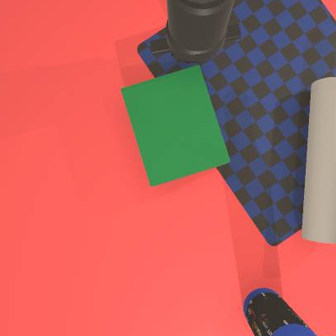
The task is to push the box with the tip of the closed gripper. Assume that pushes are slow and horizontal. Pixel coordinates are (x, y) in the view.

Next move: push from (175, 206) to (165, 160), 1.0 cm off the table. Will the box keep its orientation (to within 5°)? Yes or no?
No

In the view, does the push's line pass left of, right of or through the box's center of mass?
Left of it

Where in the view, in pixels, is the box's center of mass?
(175, 128)

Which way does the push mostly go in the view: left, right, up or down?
up
